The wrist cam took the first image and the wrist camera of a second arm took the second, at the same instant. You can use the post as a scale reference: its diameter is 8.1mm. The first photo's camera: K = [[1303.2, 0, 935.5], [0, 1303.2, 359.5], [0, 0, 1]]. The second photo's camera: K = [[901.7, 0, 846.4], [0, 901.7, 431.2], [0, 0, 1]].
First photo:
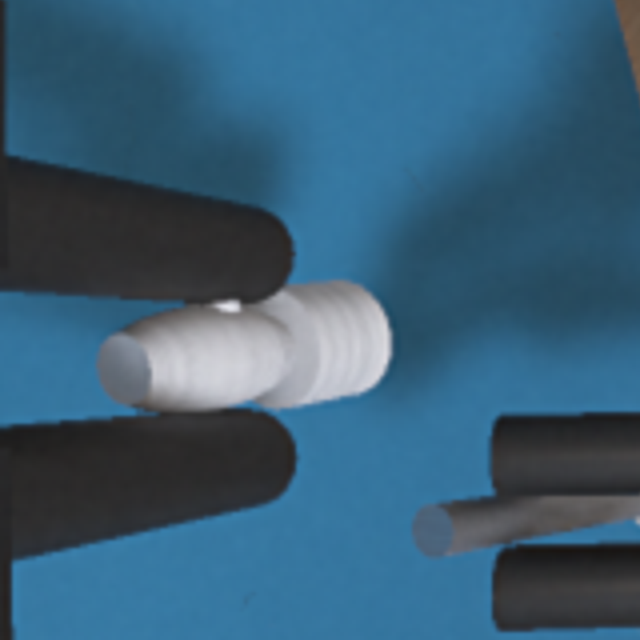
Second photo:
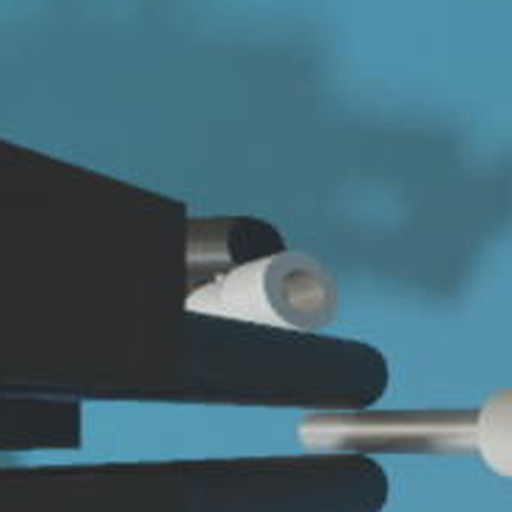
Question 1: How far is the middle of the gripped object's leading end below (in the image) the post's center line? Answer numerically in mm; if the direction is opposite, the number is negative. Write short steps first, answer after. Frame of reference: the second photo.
Leading end at [303, 290], post at [320, 431]
Gap along the axis ≈ 12.6 mm
Pushed straight on, it lands at [338, 285]
Its miss has a component of 144.6 px toward the top of the picture
Scale that way ≈ 5.12 px/mm
Offset = 144.6 / 5.12 = 28.2 mm
So: -28.2
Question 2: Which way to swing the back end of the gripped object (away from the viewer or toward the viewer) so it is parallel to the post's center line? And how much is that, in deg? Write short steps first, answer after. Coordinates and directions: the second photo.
Leading end at [303, 290]
20 mm back along its center line: [242, 307]
If it were straight, that would be at [251, 298]
The difference has a component of 10.9 px toward the viewer
At about 4.94 px/mm, that's 10.9 / 4.94 = 2.2 mm
Its back end leans asin(2.2 / 20) = 6° that way, so its leading end points away from the viewer
So: Away, 6°
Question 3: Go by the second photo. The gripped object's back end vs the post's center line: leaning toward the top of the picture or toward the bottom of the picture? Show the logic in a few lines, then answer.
Leading end at [303, 290]
20 mm back along its center line: [242, 307]
If it were straight, that would be at [251, 298]
The difference has a component of 9.5 px toward the bottom of the picture
At about 4.71 px/mm, that's 9.5 / 4.71 = 2.0 mm
Its back end leans asin(2.0 / 20) = 6° that way, so its leading end points toward the top of the picture
So: Down
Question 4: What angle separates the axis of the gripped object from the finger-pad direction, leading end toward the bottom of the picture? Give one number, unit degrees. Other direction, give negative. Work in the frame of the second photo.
-7
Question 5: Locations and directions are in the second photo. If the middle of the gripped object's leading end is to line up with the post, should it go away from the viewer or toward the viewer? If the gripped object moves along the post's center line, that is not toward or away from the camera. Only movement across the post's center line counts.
Toward
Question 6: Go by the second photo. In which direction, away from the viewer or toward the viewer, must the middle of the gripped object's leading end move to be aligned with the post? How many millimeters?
Toward, 7.7 mm
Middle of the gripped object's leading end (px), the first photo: [344, 337]
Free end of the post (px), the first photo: [432, 531]
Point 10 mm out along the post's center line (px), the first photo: [380, 540]
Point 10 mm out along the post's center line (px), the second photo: [292, 431]
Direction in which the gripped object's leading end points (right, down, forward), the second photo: [0.90, -0.12, -0.42]
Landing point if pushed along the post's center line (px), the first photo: [412, 338]
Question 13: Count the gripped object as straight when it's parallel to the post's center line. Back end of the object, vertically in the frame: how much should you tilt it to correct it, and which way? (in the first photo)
7°, up
